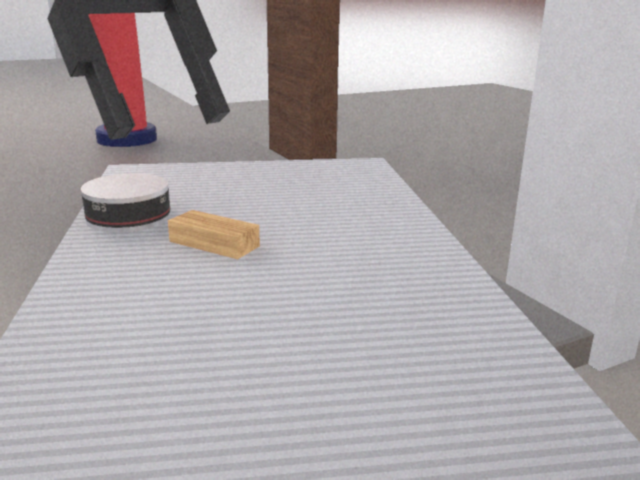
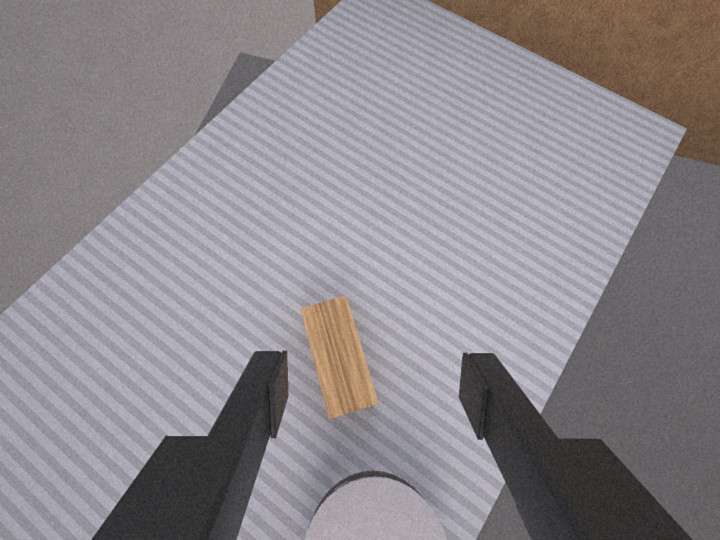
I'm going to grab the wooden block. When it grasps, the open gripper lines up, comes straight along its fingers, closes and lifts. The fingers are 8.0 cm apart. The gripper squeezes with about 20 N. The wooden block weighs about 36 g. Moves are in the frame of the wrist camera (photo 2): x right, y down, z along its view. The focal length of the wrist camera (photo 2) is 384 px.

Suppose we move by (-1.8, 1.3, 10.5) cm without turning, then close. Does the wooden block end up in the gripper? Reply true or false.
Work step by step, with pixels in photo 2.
Open fingertips: (290, 352) and (399, 353)
Their height above the table: 0.8 cm
Way in: clear.
The fingers overlap it by 2.5 cm from their tips.
Width at the pads: 4.4 cm
Once gripped, the pads press on it head-on.
Weight: about 36 g
Center of mass: (338, 355)
The pads can hold that.
Answer: true
